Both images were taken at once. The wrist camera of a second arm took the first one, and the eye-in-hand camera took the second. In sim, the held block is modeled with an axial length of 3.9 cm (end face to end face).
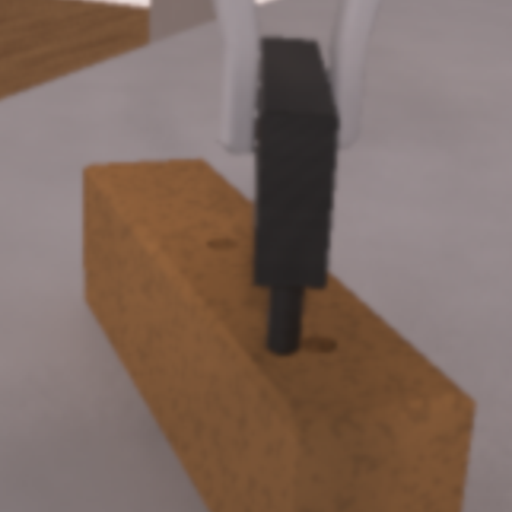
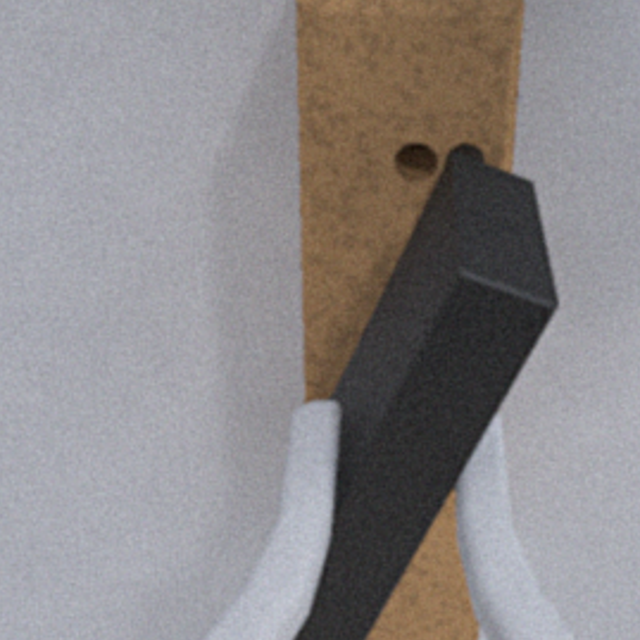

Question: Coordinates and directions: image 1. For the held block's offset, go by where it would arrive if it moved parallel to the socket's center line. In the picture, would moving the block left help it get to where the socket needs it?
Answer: Yes
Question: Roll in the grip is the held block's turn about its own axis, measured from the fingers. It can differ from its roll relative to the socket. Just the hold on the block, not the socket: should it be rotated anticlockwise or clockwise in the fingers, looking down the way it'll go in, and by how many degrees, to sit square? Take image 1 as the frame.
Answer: Anticlockwise, 21°
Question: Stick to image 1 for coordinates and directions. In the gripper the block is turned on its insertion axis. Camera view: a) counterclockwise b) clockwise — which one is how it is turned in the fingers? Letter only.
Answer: b
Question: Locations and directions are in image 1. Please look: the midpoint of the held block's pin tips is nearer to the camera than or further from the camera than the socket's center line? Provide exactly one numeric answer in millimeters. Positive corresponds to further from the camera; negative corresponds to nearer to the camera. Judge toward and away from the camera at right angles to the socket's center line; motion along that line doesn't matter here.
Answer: -1.7
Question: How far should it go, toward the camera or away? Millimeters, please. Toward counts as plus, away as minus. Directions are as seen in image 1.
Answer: -1.7 mm
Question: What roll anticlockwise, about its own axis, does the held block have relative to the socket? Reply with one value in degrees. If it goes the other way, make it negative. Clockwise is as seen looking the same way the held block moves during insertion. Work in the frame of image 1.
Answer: -21
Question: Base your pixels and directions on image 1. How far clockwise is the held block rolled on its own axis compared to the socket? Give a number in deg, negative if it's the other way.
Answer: 21
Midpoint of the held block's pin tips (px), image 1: (280, 291)
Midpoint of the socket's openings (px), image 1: (266, 289)
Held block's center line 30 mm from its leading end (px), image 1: (291, 124)
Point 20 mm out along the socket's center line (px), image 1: (272, 181)
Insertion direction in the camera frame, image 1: [-0.11, 0.94, 0.31]
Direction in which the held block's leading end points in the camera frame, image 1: [-0.11, 0.94, 0.31]
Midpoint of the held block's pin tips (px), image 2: (401, 287)
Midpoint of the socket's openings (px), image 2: (411, 300)
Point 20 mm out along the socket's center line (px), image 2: (411, 394)
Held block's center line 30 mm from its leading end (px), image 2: (397, 437)
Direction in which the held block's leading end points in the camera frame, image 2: [0.00, -0.42, 0.91]
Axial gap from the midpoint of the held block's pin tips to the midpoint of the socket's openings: 0.6 mm
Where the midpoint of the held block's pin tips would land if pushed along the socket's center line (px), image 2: (401, 285)
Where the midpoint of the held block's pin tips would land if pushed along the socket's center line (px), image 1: (280, 294)
